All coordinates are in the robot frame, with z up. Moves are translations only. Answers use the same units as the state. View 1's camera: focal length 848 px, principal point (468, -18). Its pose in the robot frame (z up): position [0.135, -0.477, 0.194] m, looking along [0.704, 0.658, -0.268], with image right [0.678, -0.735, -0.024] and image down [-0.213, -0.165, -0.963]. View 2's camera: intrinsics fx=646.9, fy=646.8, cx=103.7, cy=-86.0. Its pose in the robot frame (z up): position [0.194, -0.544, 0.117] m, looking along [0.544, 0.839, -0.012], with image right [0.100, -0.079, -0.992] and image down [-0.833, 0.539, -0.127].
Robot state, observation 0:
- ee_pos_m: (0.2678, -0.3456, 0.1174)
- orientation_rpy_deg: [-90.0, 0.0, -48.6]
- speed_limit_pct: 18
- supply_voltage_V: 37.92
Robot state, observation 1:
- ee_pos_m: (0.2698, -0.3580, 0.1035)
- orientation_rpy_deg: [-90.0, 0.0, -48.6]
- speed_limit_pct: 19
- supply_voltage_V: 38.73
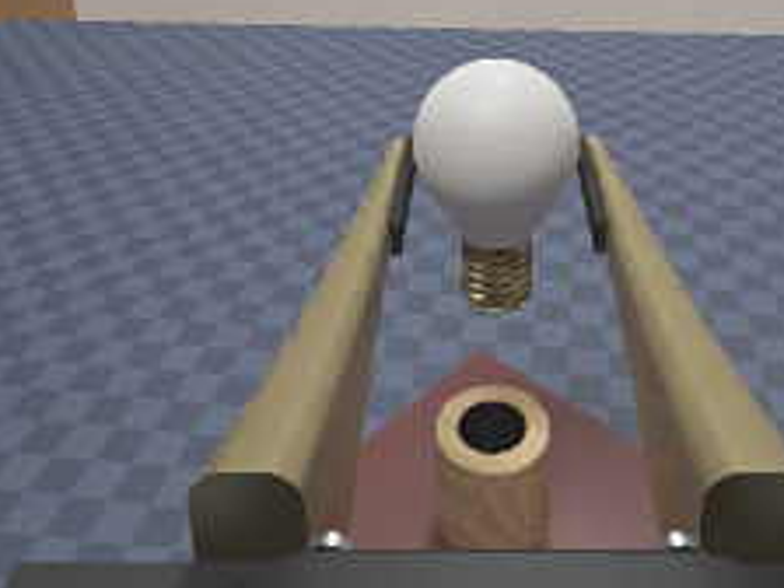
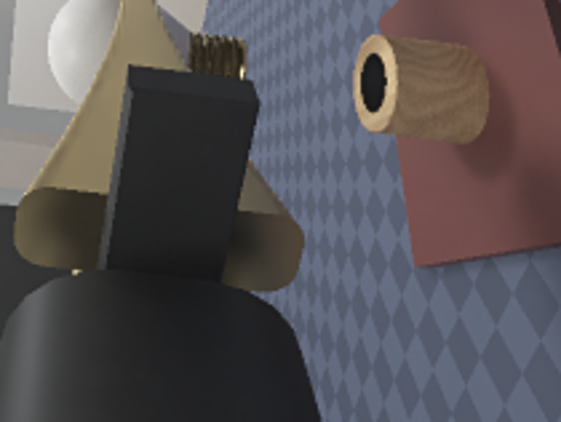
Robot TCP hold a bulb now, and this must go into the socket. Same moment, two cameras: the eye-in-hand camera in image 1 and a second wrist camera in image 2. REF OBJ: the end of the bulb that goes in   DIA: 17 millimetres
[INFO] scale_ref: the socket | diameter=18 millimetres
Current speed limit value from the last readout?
19%
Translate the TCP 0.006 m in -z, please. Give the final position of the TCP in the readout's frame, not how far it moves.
(0.2698, -0.3580, 0.0975)
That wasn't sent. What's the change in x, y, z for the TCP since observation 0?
(0.0020, -0.0124, -0.0139)
